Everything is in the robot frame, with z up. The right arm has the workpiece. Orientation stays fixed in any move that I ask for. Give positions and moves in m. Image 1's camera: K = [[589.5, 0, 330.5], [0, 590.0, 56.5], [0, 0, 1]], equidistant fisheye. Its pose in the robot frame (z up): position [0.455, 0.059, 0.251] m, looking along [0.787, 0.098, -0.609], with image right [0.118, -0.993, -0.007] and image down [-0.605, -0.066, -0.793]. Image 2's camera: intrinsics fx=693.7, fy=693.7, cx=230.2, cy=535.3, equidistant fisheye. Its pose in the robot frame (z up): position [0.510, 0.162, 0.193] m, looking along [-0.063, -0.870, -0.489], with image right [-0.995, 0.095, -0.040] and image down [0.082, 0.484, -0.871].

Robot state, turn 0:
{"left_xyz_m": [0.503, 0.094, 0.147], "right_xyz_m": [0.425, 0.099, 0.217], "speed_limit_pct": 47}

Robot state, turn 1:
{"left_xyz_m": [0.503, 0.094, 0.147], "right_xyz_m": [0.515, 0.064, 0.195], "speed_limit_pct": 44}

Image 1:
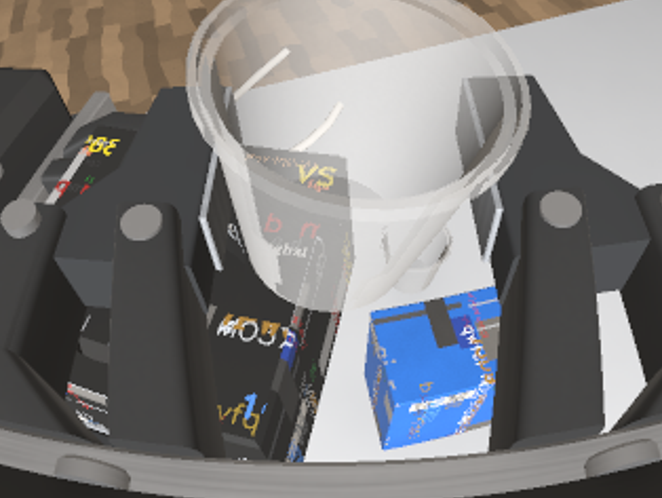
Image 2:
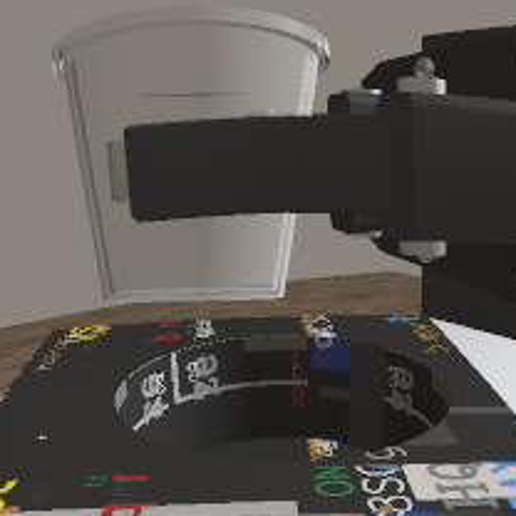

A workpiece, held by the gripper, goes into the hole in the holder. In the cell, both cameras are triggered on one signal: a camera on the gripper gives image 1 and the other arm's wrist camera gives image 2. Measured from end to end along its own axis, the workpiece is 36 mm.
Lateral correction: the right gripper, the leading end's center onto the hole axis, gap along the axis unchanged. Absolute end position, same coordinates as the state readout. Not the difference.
[0.507, 0.093, 0.193]

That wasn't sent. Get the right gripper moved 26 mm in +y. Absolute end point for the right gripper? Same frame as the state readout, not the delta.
[0.515, 0.090, 0.195]

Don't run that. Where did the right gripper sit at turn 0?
[0.425, 0.099, 0.217]
